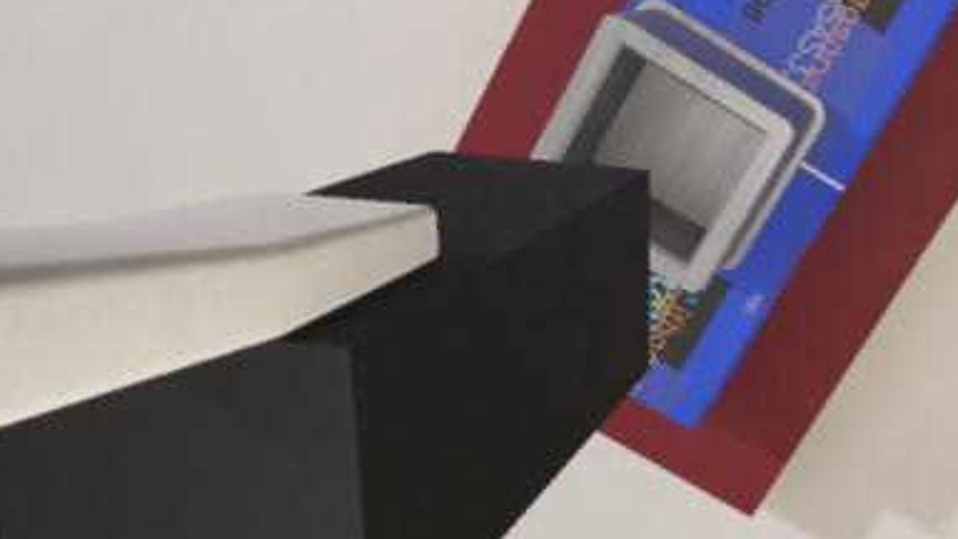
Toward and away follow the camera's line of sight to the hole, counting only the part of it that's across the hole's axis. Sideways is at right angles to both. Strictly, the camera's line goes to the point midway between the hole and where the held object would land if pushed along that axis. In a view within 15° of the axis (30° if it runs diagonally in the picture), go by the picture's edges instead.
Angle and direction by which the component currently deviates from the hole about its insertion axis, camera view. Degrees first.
28° counterclockwise
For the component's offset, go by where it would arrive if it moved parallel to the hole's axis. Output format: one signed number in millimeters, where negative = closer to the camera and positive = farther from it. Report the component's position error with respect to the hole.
-4
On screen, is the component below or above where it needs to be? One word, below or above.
below
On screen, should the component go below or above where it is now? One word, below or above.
above
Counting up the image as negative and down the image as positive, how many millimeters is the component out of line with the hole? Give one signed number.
+5 mm
